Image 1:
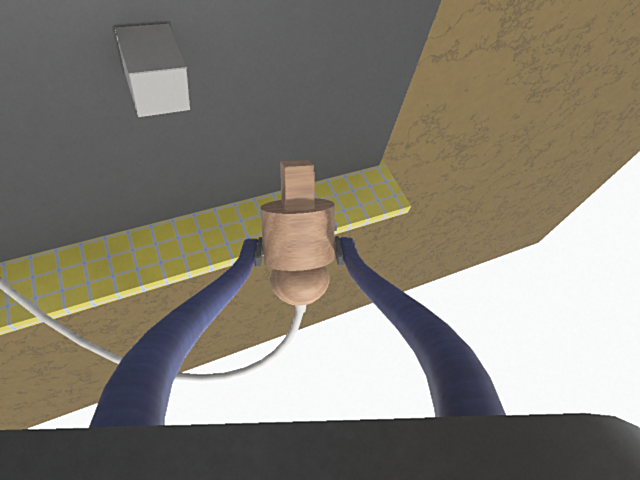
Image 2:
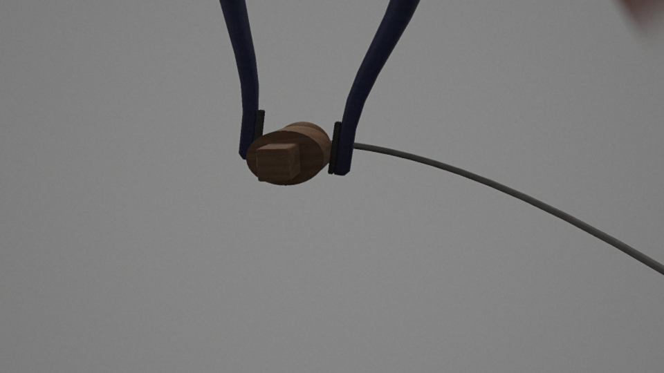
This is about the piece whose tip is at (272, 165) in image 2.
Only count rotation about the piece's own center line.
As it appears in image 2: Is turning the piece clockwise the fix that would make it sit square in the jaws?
Yes
